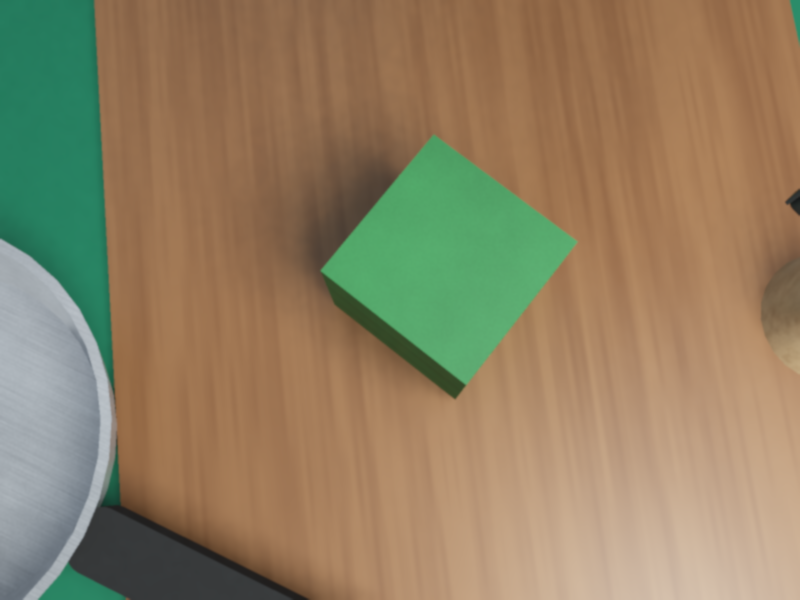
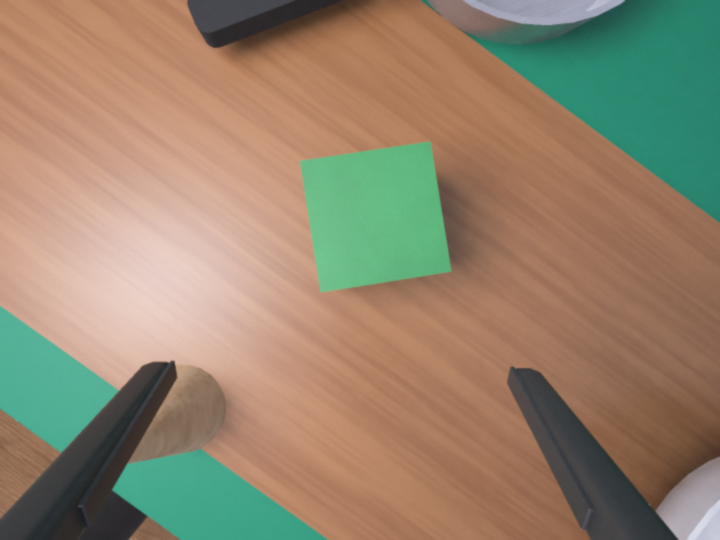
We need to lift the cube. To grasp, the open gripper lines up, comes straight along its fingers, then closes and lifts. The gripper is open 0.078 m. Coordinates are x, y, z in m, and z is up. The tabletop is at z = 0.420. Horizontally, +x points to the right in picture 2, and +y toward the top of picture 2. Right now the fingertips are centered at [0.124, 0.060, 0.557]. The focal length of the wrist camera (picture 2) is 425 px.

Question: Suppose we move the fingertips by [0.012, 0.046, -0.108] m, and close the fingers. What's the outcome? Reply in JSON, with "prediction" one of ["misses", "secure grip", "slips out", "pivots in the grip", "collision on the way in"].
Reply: {"prediction": "secure grip"}
